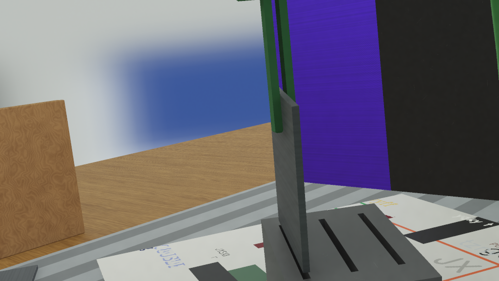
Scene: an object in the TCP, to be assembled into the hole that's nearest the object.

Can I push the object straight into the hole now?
Yes. It's lined up and straight, so push it straight in.

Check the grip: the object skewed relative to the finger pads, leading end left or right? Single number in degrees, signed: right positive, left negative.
+1

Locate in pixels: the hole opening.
[293, 249]

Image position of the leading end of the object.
[292, 243]

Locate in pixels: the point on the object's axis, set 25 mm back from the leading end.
[289, 196]

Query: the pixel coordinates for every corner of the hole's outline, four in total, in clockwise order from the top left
[278, 225], [284, 224], [310, 278], [303, 279]

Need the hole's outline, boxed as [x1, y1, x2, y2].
[278, 224, 310, 279]

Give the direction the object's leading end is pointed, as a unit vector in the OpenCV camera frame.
[0.09, 0.96, 0.27]

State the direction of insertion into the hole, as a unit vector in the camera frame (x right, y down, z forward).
[0.10, 0.96, 0.27]

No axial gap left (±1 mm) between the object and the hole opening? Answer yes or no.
no

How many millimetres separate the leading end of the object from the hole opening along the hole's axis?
2.8 mm

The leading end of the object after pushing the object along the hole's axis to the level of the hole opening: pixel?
[293, 249]

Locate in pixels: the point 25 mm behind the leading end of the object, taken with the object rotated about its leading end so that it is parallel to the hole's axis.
[288, 197]

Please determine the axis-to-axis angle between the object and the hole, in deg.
1 deg
